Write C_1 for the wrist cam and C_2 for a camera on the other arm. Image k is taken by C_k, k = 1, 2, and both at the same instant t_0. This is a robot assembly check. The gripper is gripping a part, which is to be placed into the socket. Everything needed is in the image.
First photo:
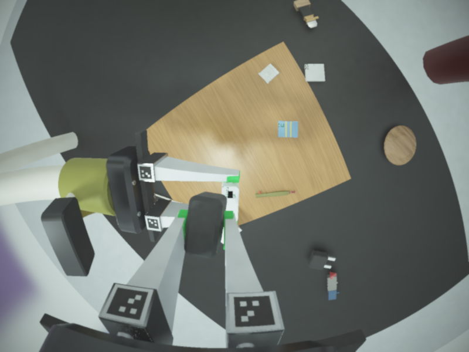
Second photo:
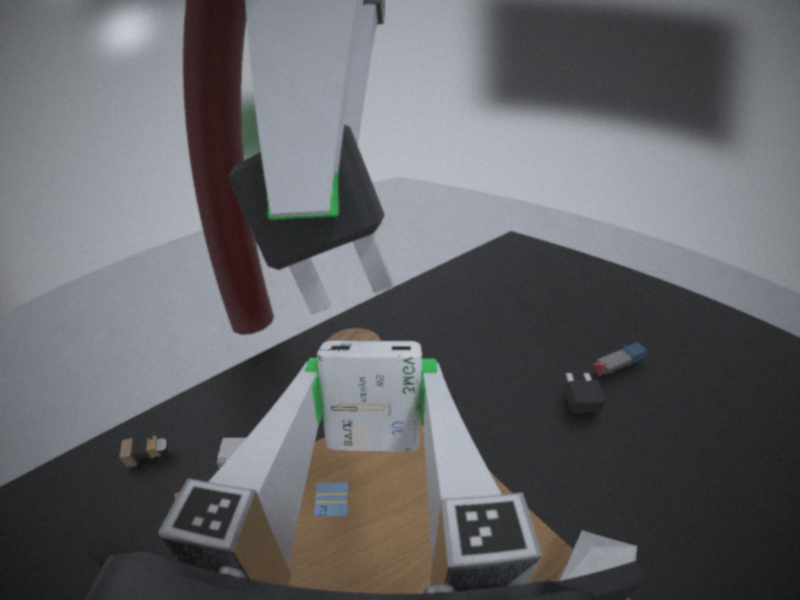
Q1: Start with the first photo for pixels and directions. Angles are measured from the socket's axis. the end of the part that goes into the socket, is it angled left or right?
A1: right
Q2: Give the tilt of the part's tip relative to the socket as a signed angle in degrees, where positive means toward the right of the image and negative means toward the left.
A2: +6°
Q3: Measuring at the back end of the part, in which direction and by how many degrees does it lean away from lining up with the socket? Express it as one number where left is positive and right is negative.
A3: +6°
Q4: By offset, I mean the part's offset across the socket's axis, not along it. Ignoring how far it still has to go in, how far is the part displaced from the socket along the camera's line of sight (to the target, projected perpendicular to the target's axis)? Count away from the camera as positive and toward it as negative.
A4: -4.3 mm
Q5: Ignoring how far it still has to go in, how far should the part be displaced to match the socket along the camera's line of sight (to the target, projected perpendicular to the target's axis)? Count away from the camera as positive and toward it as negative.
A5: +4.3 mm
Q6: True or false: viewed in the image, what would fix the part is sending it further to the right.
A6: True
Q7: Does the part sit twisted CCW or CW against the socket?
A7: It sits twisted 6° CW.
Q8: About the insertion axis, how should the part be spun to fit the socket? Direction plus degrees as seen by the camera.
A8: CCW 6°
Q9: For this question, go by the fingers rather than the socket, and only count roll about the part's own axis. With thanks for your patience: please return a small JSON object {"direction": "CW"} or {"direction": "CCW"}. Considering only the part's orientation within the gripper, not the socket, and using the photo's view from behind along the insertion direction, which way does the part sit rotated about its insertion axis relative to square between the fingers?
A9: {"direction": "CW"}
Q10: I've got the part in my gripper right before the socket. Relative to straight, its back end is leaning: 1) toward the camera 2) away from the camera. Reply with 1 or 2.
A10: 1
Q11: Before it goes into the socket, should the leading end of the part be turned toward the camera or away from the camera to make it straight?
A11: toward
